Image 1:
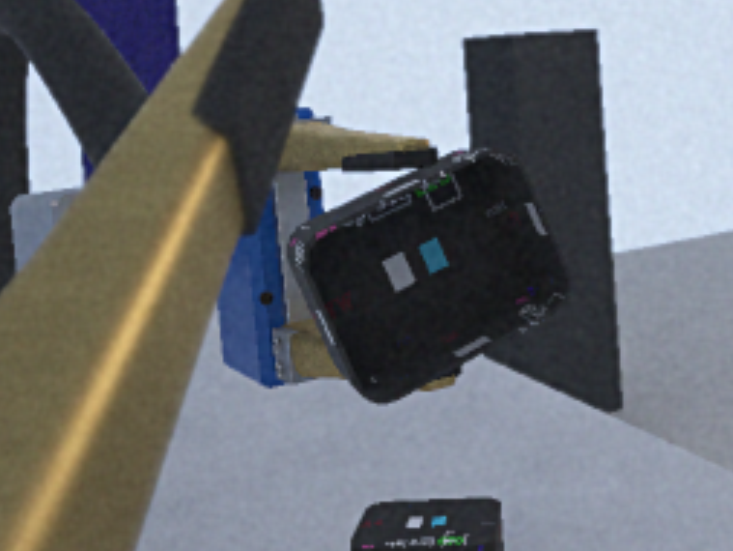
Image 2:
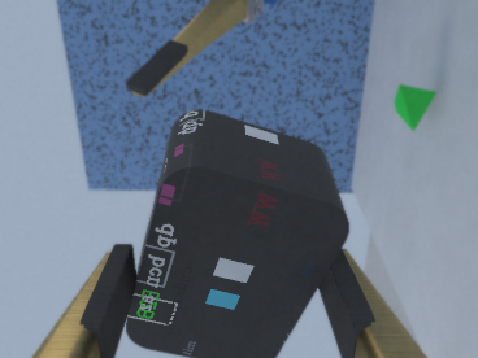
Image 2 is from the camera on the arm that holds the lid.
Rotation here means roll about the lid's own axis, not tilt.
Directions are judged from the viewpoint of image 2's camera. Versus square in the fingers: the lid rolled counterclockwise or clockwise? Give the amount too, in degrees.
18 degrees clockwise
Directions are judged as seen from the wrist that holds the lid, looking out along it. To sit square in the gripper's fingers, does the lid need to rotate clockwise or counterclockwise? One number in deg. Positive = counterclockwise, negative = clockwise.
18
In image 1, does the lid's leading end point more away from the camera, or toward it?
Toward
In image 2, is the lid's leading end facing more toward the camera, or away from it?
Away
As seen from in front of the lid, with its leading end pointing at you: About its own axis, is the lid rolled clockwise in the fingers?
No
